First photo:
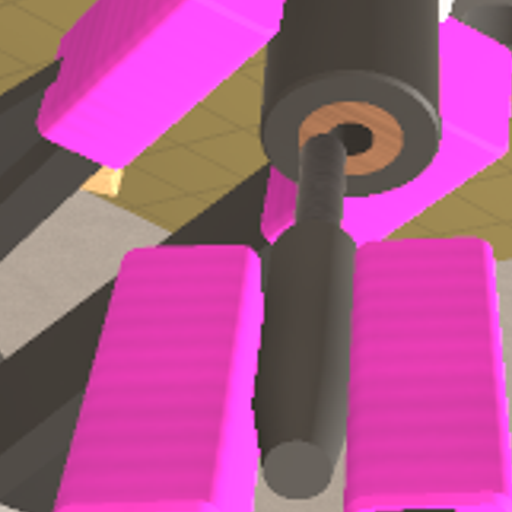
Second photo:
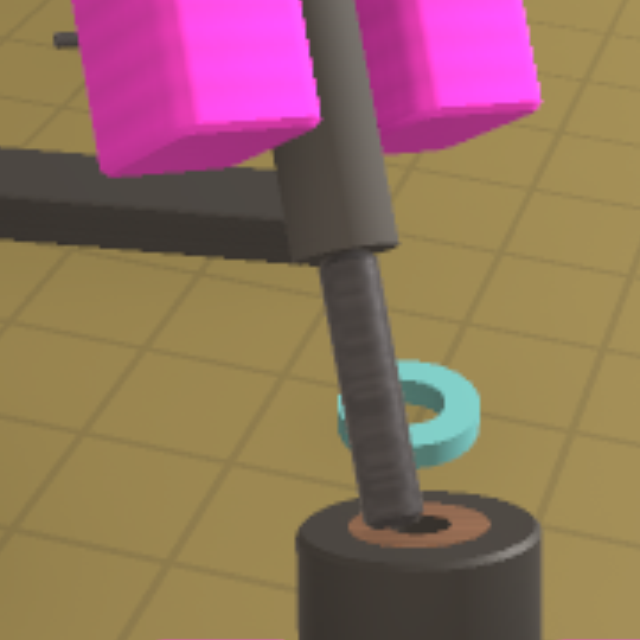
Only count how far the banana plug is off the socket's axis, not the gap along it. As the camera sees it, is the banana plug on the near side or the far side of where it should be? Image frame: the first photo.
the far side

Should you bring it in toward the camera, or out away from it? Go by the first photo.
In toward the camera

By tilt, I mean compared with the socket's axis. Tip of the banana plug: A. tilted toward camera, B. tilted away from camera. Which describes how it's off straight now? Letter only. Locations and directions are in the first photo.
B

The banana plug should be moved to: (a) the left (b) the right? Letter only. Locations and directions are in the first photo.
b

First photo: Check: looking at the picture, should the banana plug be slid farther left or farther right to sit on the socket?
Farther right
